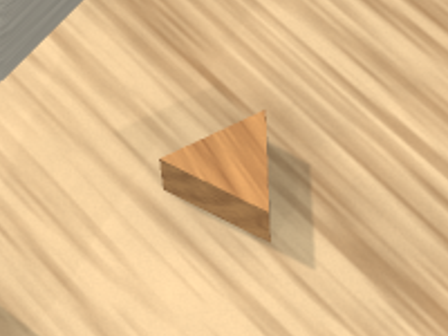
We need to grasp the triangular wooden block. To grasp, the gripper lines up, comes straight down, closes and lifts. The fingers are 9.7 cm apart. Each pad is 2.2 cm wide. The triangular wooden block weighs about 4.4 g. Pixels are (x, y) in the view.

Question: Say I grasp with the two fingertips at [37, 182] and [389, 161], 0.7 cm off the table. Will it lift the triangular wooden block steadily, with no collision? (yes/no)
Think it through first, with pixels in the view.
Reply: Way in: clear.
The fingers overlap it by 0.7 cm from their tips.
Width at the pads: 2.9 cm
Once gripped, the pads press on it head-on.
Weight: about 4.4 g
Center of mass: [232, 175], 0.2 cm horizontally from the middle of where it's gripped
The pads can hold that.
Answer: yes
